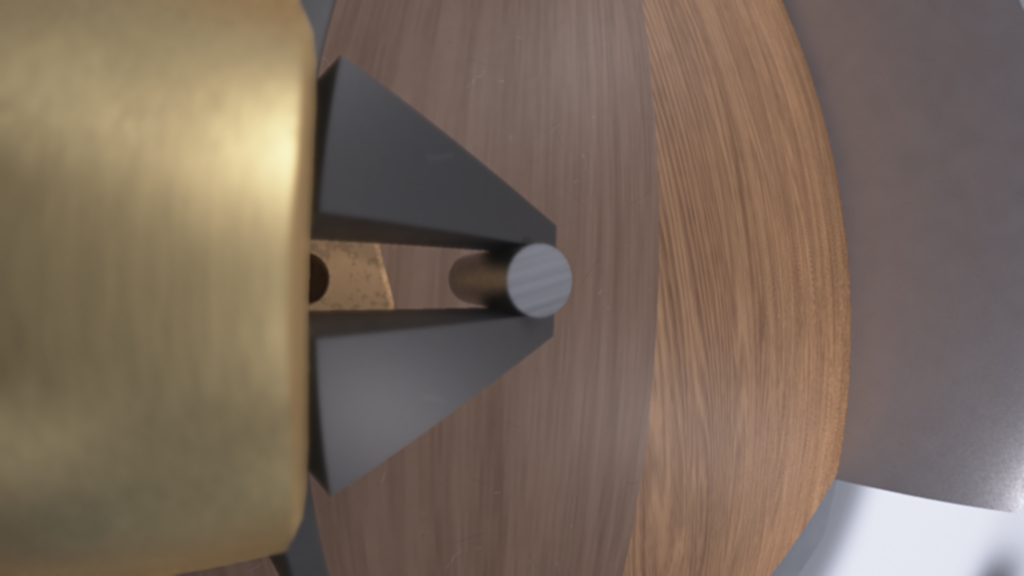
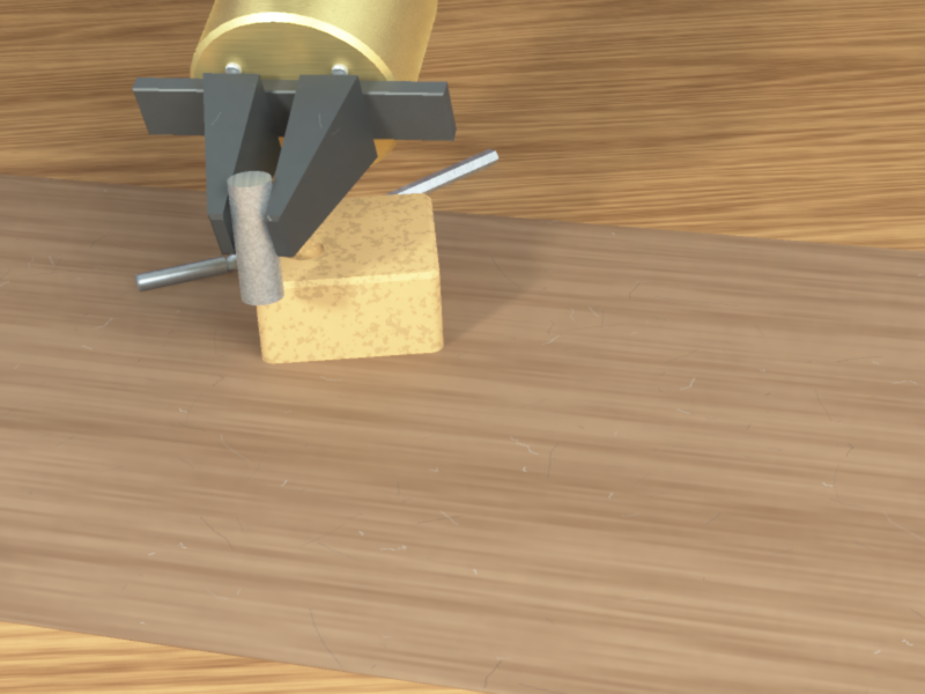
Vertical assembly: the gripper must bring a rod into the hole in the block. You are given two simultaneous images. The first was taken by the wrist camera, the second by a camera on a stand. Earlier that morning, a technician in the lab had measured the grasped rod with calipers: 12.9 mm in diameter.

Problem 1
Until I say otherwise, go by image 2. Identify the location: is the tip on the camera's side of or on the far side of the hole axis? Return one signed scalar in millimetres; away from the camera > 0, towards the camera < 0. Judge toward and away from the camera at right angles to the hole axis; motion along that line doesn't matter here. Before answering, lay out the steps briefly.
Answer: Tip at (263, 296), hole at (303, 250)
Gap along the axis ≈ 7.5 mm
Pushed straight in, it lands at (265, 317)
Its miss has a component of 63.3 px towards the camera
Scale that way ≈ 1.56 px/mm
Offset = 63.3 / 1.56 = 40.6 mm
Final answer: -40.6
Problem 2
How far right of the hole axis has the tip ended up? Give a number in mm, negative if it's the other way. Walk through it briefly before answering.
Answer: Tip at (263, 296), hole at (303, 250)
Gap along the axis ≈ 7.5 mm
Pushed straight in, it lands at (265, 317)
Its miss has a component of 45.1 px left
Scale that way ≈ 3.24 px/mm
Offset = 45.1 / 3.24 = 13.9 mm
Final answer: -13.9
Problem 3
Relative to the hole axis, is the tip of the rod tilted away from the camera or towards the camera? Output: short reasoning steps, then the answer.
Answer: Tip at (263, 296)
30 mm back along its center line: (251, 202)
If it were straight, that would be at (252, 206)
The difference has a component of 3.9 px away from the camera
At about 1.54 px/mm, that's 3.9 / 1.54 = 2.5 mm
Its rear end leans asin(2.5 / 30) = 5° that way, so its tip points towards the camera
Final answer: Towards
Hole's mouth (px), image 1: (304, 278)
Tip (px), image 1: (472, 278)
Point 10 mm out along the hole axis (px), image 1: (303, 277)
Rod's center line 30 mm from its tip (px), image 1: (522, 280)
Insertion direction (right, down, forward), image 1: [-0.48, 0.00, 0.88]
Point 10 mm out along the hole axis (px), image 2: (301, 222)
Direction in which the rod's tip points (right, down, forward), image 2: [0.06, 0.89, 0.45]
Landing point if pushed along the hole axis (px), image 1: (461, 279)
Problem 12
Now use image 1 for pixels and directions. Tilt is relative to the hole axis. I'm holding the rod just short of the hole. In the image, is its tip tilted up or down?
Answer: Up
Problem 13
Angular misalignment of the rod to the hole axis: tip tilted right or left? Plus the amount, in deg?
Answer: Right, 4°
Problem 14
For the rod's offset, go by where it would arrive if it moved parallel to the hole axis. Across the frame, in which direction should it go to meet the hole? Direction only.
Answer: left
